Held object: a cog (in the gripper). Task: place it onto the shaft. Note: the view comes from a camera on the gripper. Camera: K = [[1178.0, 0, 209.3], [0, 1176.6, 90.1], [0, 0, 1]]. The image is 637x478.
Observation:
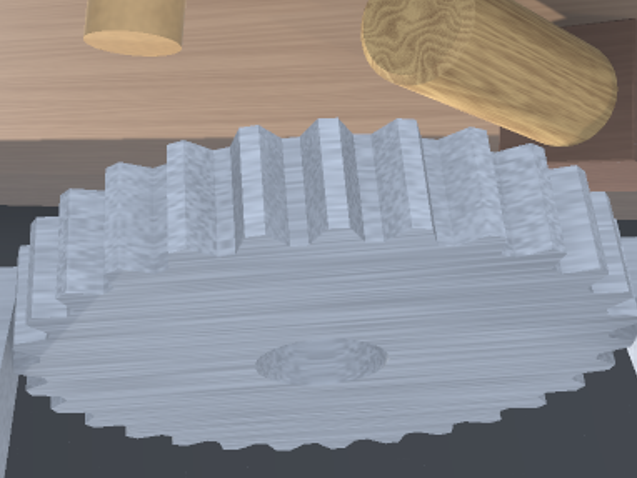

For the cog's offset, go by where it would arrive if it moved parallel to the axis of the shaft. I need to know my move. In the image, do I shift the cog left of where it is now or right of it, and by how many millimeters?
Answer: Left of it, 17 mm
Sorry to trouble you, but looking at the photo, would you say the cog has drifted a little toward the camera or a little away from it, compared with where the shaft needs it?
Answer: away
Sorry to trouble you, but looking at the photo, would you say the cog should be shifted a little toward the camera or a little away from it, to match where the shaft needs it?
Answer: toward
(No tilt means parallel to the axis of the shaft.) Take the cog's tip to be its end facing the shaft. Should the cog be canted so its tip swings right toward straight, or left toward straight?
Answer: Right
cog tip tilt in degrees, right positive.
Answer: -6.3
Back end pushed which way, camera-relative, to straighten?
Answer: Away from the camera.
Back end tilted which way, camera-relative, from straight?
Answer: Toward the camera.
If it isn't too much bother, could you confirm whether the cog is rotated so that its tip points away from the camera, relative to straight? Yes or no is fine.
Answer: Yes
